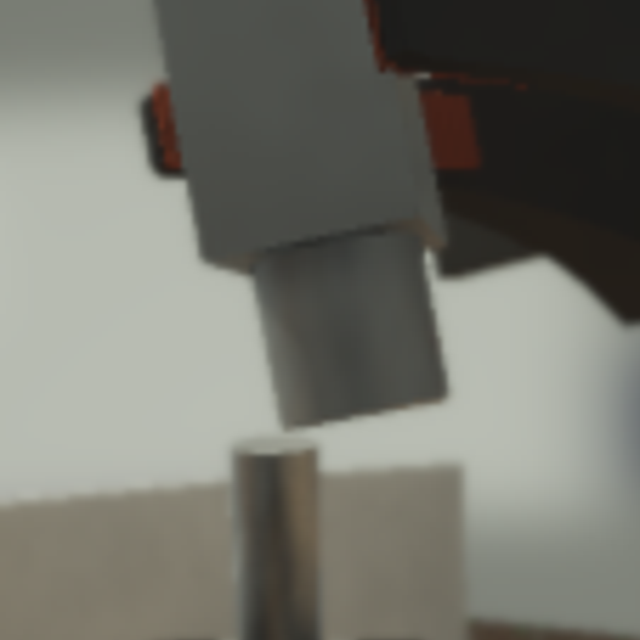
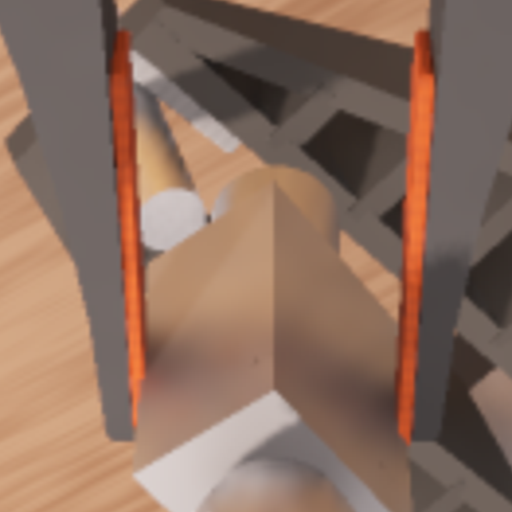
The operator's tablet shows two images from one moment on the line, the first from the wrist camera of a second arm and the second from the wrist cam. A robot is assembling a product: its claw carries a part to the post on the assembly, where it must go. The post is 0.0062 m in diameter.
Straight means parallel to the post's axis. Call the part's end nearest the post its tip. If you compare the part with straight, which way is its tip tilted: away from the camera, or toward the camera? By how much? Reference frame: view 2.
Away from the camera, 5 degrees

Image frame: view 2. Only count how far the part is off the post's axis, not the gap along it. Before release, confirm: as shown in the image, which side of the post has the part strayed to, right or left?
Right

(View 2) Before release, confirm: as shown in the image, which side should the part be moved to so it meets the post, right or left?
Left

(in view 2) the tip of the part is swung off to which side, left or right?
right
